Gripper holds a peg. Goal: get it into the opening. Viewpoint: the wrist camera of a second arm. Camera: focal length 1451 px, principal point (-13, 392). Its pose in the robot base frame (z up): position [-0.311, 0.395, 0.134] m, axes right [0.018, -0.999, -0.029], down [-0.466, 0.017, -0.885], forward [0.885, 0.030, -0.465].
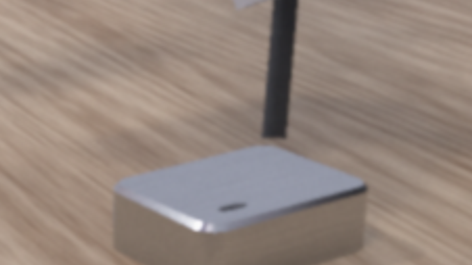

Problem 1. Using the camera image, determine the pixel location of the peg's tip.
(273, 138)

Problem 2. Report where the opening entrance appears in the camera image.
(232, 207)

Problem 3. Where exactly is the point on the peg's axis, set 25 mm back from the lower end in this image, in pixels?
(284, 20)

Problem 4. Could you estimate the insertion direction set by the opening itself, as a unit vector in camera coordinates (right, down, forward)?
[0.03, 0.88, 0.46]

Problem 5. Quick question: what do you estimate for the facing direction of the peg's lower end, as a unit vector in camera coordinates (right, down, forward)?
[-0.05, 0.98, 0.19]

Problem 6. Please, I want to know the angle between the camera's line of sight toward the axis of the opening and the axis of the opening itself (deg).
70°

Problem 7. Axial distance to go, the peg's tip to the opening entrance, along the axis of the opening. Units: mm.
18.9 mm

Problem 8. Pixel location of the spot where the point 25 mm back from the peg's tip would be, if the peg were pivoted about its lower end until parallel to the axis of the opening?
(281, 23)

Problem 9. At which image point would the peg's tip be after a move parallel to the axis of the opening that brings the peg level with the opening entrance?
(268, 220)

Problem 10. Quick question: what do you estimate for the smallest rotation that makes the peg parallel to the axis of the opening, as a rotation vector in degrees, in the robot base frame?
[-4, -17, 0]

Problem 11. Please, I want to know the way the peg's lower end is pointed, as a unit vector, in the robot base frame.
[-0.29, 0.07, -0.95]

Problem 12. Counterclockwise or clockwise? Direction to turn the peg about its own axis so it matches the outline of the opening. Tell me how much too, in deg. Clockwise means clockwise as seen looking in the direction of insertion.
Can't tell exactly from this view: somewhere between 13° clockwise and 17° counterclockwise. I'd look again from closer, or from another side.

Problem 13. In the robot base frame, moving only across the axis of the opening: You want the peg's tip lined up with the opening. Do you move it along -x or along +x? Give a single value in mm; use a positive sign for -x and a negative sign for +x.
-9.0

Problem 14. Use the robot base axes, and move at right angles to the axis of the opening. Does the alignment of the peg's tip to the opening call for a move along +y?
yes

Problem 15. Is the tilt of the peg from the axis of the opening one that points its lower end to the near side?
yes

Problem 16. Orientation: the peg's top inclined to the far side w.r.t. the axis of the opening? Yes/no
yes

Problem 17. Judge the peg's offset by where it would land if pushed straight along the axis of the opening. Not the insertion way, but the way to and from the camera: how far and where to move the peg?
7.8 mm farther from the camera

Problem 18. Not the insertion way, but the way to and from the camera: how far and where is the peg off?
7.8 mm too close to the camera

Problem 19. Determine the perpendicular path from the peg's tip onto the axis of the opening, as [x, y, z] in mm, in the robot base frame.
[9.0, 6.8, 0.0]

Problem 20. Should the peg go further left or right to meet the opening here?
left

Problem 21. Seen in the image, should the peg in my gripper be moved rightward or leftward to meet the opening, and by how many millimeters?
Leftward, 8.1 mm
